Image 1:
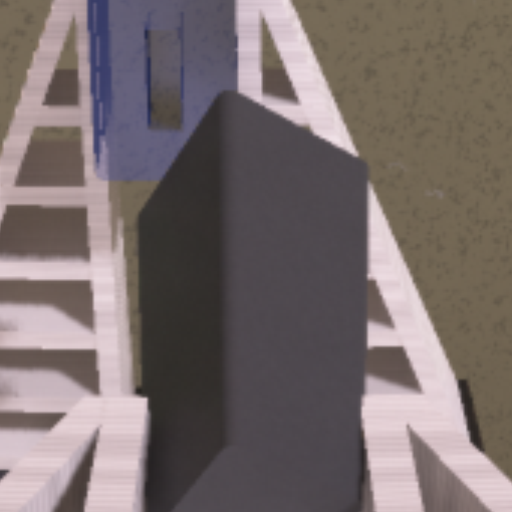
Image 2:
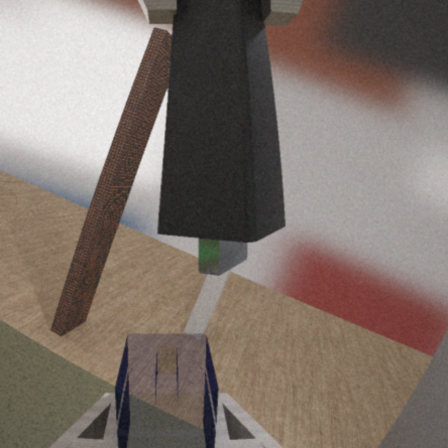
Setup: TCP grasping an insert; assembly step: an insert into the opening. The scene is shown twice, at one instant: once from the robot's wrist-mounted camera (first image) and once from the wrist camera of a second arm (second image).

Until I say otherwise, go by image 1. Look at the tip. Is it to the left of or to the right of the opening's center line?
Right
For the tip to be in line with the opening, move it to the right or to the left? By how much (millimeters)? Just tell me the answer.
9.6 mm left
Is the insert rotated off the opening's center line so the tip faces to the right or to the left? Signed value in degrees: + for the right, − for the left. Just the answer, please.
1
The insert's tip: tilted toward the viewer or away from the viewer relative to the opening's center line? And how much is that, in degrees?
1° toward
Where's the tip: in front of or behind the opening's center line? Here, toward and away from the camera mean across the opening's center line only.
Behind
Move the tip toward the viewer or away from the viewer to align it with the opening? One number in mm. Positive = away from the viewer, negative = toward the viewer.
-1.7
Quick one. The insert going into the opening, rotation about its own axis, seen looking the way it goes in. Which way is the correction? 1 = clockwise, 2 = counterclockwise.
2
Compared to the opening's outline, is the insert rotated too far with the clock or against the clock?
with
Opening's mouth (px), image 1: (163, 81)
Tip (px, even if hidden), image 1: (252, 167)
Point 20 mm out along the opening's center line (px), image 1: (153, 156)
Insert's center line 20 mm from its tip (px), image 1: (252, 272)
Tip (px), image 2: (224, 266)
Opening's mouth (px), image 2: (166, 359)
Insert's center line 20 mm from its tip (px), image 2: (224, 144)
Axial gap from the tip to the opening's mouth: 18.0 mm
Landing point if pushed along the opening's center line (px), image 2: (220, 363)
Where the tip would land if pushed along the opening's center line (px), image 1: (249, 98)
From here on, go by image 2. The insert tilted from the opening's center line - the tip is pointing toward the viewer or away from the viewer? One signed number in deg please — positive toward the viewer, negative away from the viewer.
-1
